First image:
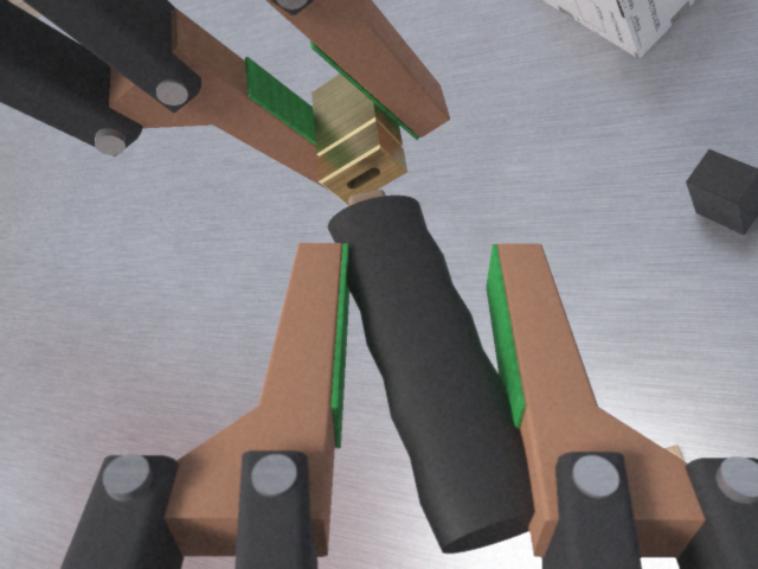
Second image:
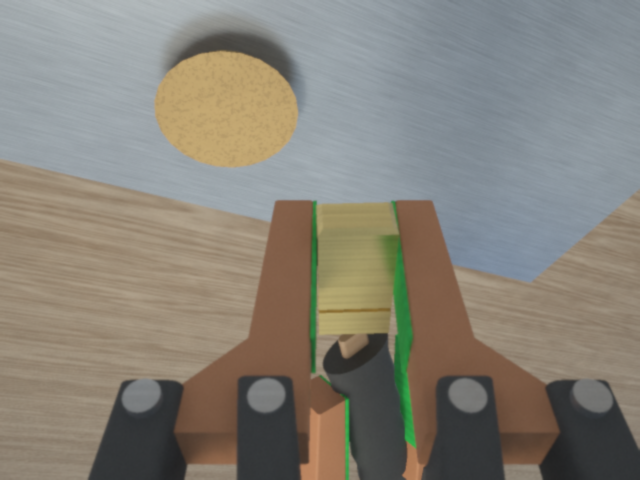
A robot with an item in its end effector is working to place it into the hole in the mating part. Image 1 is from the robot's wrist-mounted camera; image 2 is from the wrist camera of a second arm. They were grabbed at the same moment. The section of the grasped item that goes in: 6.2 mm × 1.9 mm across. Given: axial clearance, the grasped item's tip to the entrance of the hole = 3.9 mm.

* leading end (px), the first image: (366, 196)
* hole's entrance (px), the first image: (363, 178)
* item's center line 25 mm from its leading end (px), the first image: (413, 313)
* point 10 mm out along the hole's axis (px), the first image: (369, 224)
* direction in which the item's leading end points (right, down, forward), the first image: [-0.28, -0.74, 0.61]
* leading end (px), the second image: (351, 332)
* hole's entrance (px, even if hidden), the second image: (352, 318)
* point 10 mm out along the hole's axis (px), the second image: (350, 353)
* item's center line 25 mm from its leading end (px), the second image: (369, 403)
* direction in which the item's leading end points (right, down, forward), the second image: [-0.19, -0.73, -0.66]
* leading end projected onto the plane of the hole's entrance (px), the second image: (352, 318)
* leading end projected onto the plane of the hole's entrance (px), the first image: (363, 178)
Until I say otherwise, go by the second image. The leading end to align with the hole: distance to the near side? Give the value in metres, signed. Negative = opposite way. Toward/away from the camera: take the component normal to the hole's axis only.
0.0001
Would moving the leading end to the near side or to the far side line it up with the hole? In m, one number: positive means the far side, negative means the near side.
-0.0001
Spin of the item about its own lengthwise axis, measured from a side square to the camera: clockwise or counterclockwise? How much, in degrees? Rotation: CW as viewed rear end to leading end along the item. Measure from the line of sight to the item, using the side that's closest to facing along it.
28° clockwise
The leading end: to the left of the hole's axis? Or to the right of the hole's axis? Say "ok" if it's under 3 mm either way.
ok
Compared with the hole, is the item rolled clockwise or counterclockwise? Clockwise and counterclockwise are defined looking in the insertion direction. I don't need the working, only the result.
clockwise
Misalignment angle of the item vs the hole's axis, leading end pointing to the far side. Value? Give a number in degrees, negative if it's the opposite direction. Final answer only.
-3
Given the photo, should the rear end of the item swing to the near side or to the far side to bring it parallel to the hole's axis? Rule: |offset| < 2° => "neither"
near side
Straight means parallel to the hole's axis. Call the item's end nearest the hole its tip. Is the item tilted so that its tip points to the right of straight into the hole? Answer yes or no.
no
